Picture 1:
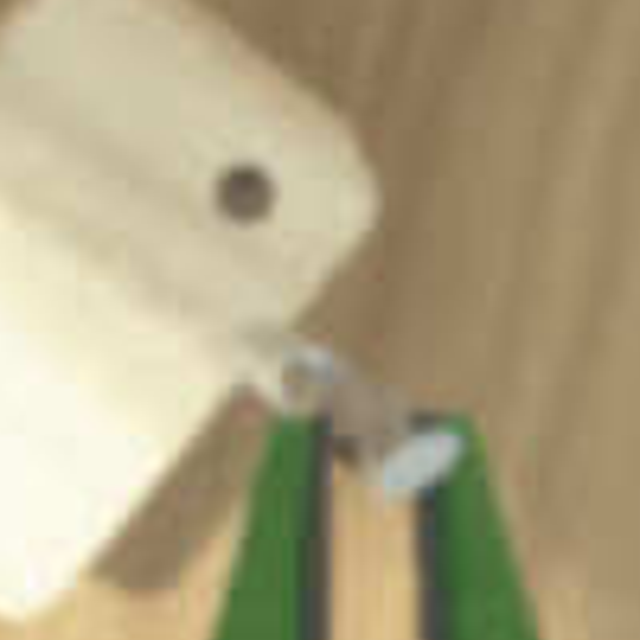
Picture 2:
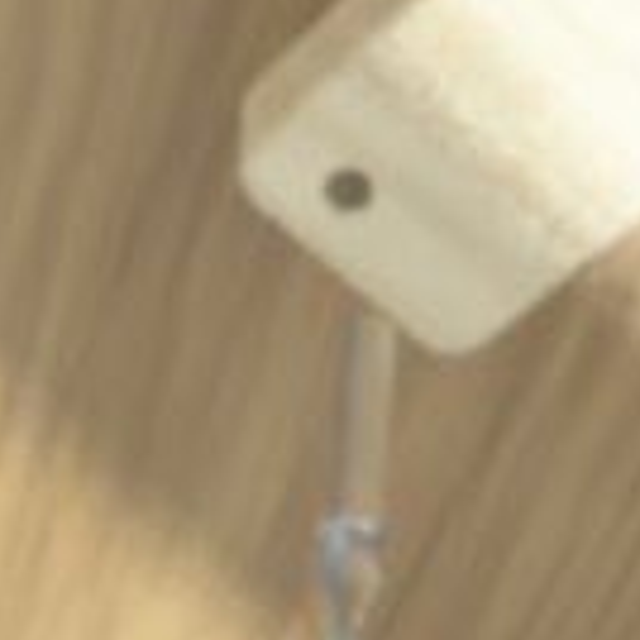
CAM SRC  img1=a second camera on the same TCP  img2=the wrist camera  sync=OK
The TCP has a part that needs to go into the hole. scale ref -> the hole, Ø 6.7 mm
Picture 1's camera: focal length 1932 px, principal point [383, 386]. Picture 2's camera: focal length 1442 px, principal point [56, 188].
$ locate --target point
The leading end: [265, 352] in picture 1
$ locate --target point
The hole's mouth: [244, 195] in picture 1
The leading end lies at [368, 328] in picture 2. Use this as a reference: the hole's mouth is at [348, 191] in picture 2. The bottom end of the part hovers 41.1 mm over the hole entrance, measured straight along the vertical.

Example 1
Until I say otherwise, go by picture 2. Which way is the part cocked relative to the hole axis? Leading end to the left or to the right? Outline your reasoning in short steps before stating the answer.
Leading end at [368, 328]
30 mm back along its center line: [348, 556]
If it were straight, that would be at [388, 506]
The difference has a component of 44.9 px to the left
At about 11.25 px/mm, that's 44.9 / 11.25 = 4.0 mm
Its tail end leans asin(4.0 / 30) = 8° that way, so its leading end points to the right
Final answer: Right
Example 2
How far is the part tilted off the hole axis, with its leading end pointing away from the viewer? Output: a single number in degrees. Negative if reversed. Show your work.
Leading end at [368, 328]
30 mm back along its center line: [348, 556]
If it were straight, that would be at [388, 506]
The difference has a component of 54.2 px away from the viewer
At about 8.82 px/mm, that's 54.2 / 8.82 = 6.1 mm
Its tail end leans asin(6.1 / 30) = 12° that way, so its leading end points toward the viewer
Final answer: -12
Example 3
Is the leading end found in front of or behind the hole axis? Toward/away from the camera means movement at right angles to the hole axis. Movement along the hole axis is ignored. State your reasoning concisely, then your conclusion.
Picture 2: leading end at [368, 328], hole at [348, 191]
Picture 1: leading end at [265, 352], hole at [244, 195]
Let g be the gap along the axis, d the offset away from picture 2's camera, and s the offset to the right in picture 2
s ≈ 0.6 mm
In picture 2 it looks 14.9 mm out along the axis: 0.44 g + 0.9 d = 14.9
In picture 1 it looks 14.0 mm out along the axis: 0.25 g - 0.97 d + 0.05 s = 14.0
Solving: g = 41.5 mm, d = -3.7 mm
Final answer: In front
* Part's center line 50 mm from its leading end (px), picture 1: [373, 431]
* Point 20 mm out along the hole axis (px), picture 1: [252, 246]
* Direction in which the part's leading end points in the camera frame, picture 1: [-0.20, -0.12, 0.97]
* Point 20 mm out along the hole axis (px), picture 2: [356, 264]
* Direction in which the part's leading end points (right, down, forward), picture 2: [0.22, -0.62, 0.75]
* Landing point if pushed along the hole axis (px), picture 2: [350, 166]
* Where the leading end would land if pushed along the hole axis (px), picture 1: [246, 228]
